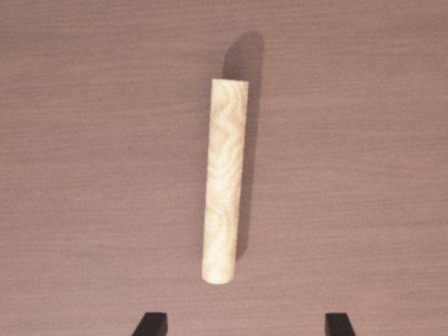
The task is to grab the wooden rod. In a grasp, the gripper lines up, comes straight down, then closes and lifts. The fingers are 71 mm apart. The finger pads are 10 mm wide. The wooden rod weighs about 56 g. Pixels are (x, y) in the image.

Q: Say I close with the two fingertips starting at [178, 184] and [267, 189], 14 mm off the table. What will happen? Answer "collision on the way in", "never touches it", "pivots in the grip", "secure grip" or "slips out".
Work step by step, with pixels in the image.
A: Way in: clear.
The fingers overlap it by 13 mm from their tips.
Width at the pads: 26 mm
Once gripped, the pads press on it about 5° from head-on.
Weight: about 56 g
Center of mass: [223, 183], 2 mm horizontally from the middle of where it's gripped
The pads can hold that.
Answer: secure grip
